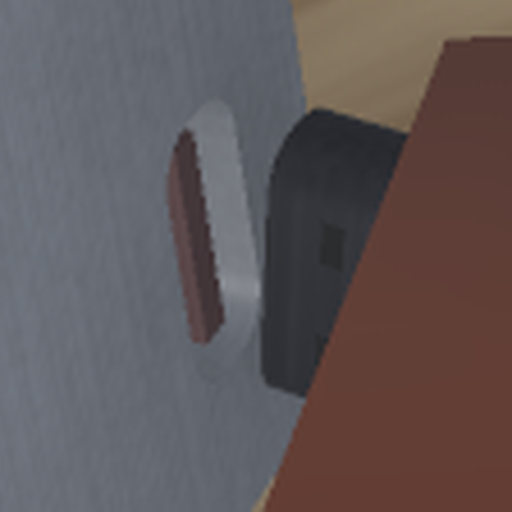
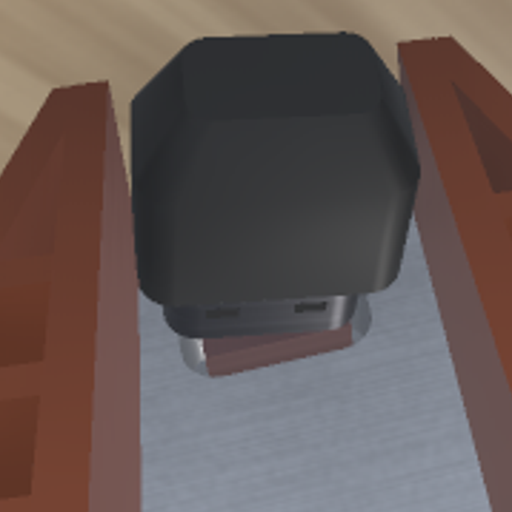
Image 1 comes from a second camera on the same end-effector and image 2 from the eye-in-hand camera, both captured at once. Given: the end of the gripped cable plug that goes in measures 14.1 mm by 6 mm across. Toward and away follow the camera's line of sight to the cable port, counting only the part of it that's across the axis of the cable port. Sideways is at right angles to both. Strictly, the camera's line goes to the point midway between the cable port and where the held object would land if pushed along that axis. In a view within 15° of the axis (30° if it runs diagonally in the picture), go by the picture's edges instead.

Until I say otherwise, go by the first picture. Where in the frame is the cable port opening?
(215, 241)

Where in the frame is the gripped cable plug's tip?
(290, 246)

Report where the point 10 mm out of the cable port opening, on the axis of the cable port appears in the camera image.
(400, 276)

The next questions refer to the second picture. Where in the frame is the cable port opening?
(275, 326)

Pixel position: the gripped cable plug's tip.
(259, 301)

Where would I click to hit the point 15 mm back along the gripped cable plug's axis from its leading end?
(271, 178)

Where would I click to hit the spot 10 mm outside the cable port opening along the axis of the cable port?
(263, 254)

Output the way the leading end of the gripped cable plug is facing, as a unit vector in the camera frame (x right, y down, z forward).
[-0.09, 0.62, 0.78]

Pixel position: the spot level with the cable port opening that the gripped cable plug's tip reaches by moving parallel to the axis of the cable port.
(264, 331)

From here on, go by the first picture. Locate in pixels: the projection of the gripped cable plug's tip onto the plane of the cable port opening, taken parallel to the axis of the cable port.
(209, 230)

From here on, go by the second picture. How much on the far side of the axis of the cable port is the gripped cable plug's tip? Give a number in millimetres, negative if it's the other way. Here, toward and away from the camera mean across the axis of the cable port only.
0

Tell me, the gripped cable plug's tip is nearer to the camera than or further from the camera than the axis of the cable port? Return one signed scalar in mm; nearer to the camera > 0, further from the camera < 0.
0

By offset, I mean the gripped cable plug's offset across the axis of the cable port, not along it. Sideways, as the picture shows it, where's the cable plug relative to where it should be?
Too far left

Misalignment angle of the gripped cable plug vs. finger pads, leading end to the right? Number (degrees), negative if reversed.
-7.8

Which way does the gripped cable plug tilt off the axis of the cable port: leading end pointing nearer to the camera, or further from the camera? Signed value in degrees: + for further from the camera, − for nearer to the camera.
-0.2

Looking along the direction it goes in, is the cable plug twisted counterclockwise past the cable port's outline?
No.

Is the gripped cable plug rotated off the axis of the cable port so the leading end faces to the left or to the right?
Left

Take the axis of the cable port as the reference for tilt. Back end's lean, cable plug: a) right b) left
a
